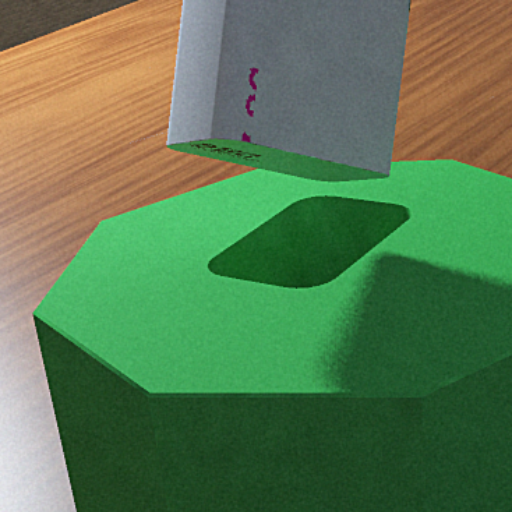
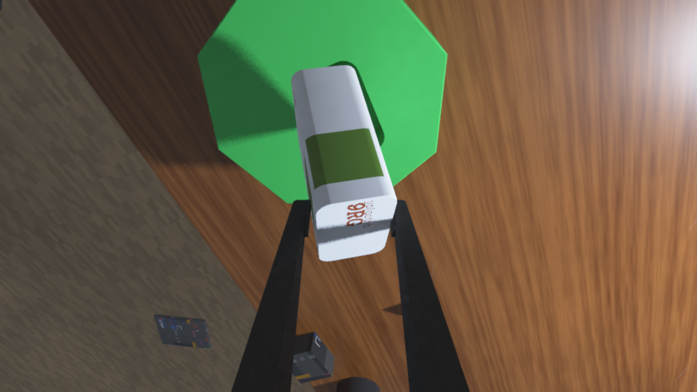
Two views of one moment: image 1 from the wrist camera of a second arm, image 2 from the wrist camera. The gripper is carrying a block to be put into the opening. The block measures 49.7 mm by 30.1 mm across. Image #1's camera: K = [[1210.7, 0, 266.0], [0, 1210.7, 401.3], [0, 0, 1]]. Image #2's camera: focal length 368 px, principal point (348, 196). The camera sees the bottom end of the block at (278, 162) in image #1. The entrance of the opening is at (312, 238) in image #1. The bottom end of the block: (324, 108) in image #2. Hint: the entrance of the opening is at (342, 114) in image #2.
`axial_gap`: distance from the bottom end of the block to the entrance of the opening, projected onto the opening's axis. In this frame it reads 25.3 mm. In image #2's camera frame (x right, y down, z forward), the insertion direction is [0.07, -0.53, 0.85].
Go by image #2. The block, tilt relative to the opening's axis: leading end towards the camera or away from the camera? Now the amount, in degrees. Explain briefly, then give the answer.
Leading end at (324, 108)
50 mm back along its center line: (344, 189)
If it were straight, that would be at (307, 150)
The difference has a component of 34.2 px away from the camera
At about 2.13 px/mm, that's 34.2 / 2.13 = 16.1 mm
Its back end leans asin(16.1 / 50) = 19° that way, so its leading end points towards the camera
Final answer: towards, 19 degrees

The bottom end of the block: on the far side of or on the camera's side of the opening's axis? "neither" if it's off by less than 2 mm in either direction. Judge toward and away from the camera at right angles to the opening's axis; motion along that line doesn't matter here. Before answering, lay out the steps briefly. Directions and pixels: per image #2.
Image #2: leading end at (324, 108), opening at (342, 114)
Image #1: leading end at (278, 162), opening at (312, 238)
Let g be the gap along the axis, d the offset away from image #2's camera, and s the offset to the right in image #2
s ≈ -10.3 mm
In image #2 it looks -0.6 mm out along the axis: 0.35 g + 0.94 d + 0.06 s = -0.6
In image #1 it looks 18.6 mm out along the axis: 0.92 g + 0.1 d + 0.37 s = 18.6
Solving: g = 25.4 mm, d = -9.4 mm
Final answer: camera's side

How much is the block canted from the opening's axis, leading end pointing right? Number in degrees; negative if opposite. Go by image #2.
-23

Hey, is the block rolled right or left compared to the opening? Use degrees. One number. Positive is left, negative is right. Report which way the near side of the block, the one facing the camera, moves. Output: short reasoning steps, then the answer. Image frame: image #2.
Across its leading end, its midline runs from (294, 111) to (353, 104)
Matched to the opening, that would run from (298, 120) to (351, 95)
So it's rolled about 24° right
Final answer: -24

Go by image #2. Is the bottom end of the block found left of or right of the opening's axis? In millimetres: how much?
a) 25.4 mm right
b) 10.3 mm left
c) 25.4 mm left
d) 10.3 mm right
b

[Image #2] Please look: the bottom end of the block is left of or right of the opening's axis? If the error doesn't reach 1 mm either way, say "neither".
left
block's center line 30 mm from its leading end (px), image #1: (293, 35)
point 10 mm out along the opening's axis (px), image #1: (309, 201)
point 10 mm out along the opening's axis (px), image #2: (341, 120)
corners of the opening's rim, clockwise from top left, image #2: (293, 81), (352, 55), (388, 144), (334, 164)
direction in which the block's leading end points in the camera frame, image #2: [-0.20, -0.83, 0.52]
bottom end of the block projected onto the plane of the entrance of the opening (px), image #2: (330, 93)
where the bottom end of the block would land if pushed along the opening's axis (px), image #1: (288, 260)

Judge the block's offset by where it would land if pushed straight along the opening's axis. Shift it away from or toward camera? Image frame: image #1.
Away

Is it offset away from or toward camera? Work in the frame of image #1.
Toward
